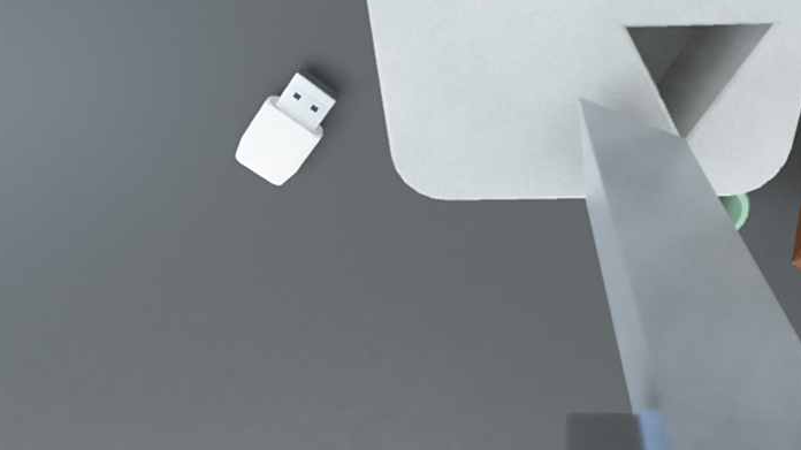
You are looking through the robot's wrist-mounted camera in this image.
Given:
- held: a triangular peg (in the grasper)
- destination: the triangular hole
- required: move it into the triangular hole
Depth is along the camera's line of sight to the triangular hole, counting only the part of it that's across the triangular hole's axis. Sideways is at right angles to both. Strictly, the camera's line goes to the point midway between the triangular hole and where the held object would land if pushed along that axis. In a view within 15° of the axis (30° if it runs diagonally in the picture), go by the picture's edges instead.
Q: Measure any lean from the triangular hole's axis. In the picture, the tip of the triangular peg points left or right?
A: left
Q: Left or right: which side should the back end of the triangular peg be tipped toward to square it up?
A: Left
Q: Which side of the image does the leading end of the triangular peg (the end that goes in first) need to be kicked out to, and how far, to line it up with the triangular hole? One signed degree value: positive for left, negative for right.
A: -2°
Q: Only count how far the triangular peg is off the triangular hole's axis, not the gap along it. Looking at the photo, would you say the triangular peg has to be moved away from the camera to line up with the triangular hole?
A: No
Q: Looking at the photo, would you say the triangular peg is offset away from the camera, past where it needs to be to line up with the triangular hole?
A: Yes
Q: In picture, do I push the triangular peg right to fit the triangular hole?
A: Yes
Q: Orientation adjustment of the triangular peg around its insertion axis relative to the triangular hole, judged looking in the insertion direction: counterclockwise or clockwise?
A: counterclockwise
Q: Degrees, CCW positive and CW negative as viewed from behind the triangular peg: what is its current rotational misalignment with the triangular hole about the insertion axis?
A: -24°
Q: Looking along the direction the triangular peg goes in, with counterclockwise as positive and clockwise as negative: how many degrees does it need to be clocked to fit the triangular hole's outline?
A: 24°
